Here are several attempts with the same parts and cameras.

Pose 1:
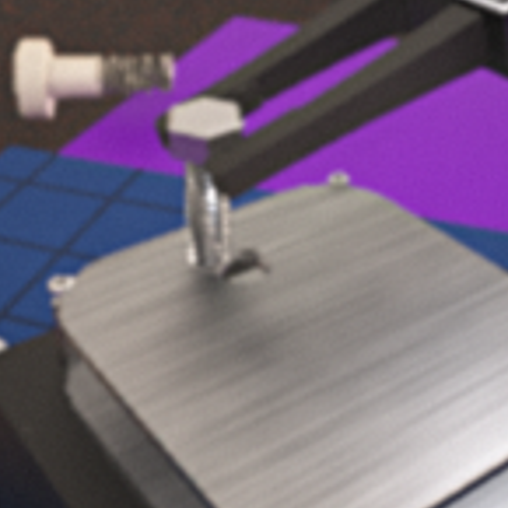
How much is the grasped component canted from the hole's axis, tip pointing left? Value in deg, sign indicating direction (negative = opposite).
0

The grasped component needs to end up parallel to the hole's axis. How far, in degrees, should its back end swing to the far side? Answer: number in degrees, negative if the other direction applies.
0

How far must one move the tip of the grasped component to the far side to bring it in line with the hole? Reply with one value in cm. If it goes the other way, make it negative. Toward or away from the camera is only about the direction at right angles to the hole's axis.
-0.05

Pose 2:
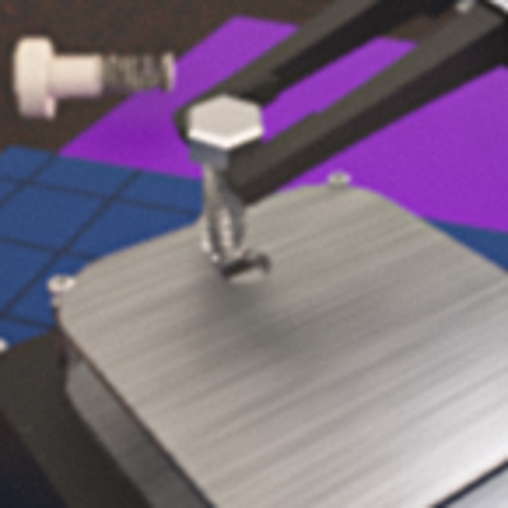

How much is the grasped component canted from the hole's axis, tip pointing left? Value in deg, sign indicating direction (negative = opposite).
1

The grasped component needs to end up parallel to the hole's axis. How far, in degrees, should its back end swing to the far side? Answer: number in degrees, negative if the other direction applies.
10

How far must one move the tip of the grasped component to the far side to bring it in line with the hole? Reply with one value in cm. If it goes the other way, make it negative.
-0.68

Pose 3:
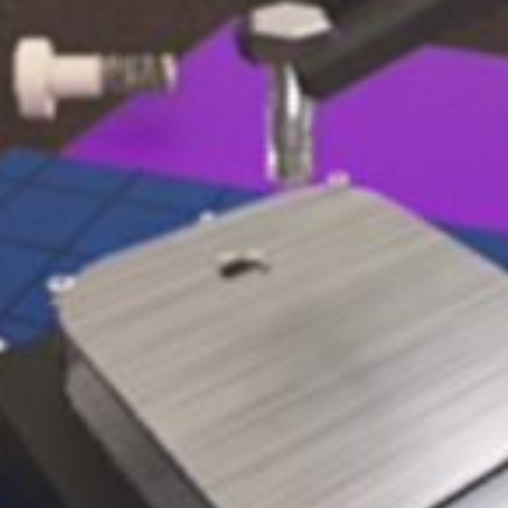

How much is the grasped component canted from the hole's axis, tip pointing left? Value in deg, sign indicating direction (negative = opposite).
0

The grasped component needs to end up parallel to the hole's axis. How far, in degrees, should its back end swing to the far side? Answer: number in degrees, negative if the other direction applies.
0

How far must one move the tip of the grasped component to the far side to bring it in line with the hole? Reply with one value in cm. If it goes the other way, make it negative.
-0.15

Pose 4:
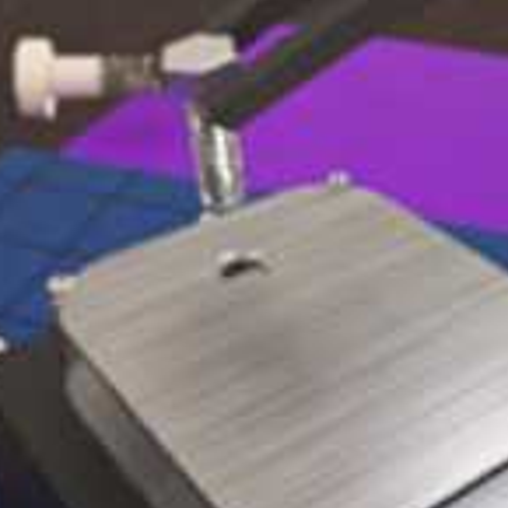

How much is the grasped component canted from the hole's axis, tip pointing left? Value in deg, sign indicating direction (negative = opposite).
-7

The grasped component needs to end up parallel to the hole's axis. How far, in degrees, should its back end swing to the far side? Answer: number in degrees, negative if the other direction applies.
2

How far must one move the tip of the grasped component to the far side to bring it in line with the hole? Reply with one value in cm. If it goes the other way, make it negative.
-0.38

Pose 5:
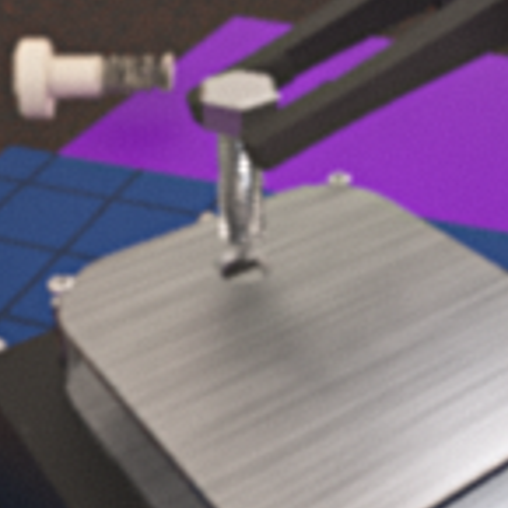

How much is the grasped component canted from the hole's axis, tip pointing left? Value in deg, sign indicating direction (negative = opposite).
0

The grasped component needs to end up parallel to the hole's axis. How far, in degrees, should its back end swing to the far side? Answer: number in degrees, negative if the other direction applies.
0

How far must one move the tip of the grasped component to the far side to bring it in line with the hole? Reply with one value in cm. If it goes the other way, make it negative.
0.00

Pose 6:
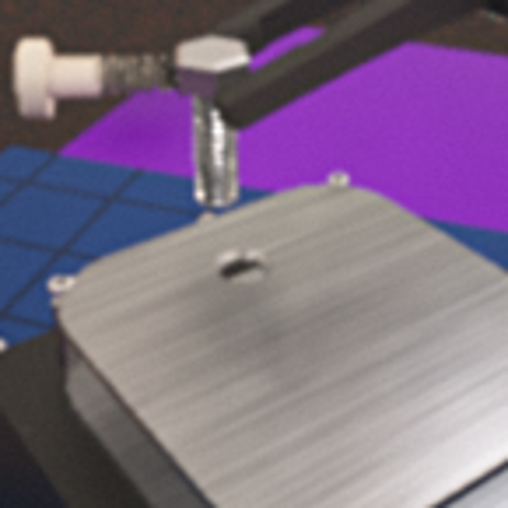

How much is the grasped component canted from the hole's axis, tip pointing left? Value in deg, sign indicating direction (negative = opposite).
0

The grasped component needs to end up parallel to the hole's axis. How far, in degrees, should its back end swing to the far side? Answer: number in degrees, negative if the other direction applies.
0

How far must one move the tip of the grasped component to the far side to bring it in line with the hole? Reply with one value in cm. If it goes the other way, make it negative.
-1.10

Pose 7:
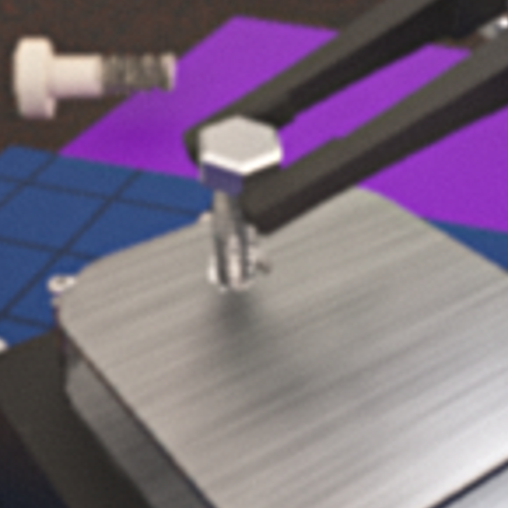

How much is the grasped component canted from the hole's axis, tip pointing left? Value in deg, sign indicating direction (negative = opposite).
4

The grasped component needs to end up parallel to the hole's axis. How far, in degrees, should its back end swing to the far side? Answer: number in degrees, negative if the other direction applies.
9

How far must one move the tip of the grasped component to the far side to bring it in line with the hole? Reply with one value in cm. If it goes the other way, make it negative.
0.86
